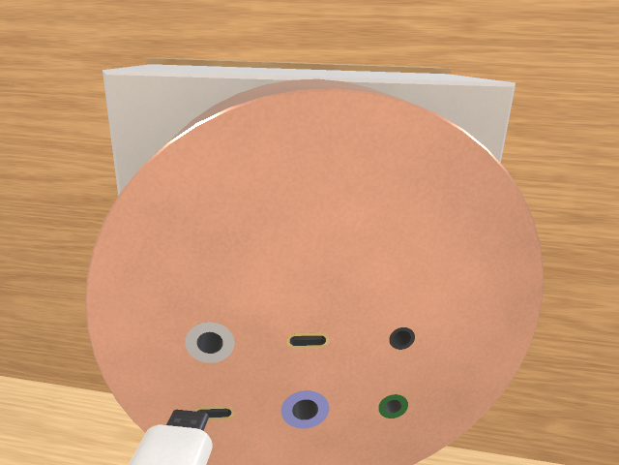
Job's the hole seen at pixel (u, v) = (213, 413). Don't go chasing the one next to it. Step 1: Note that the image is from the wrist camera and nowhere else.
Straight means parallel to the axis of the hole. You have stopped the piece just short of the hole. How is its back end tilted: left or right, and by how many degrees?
Left, 10°

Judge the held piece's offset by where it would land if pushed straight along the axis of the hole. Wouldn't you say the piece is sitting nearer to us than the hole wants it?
Yes

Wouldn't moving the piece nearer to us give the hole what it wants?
No

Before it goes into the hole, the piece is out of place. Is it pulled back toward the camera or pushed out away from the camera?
Pulled back

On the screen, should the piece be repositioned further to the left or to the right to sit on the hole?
It should be repositioned further to the right.

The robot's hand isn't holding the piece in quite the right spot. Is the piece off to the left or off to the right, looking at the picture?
It's off to the left.

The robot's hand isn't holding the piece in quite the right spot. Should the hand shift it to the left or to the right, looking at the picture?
It should shift it to the right.
